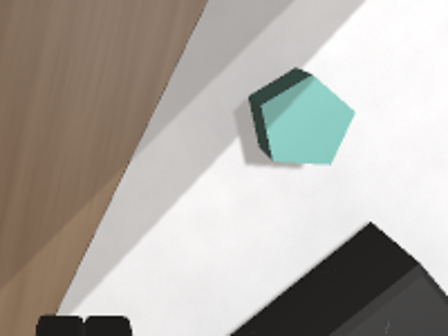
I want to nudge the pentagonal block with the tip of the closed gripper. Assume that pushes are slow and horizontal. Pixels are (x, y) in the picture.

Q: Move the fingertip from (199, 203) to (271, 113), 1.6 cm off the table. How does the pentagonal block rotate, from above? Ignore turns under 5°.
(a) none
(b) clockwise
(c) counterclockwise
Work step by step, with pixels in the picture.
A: In the picture, it goes mostly up.
The center of mass is at (298, 118).
The push's line passes left of the center of mass.
Pushing up, left of the center of mass, turns it clockwise.
Answer: b
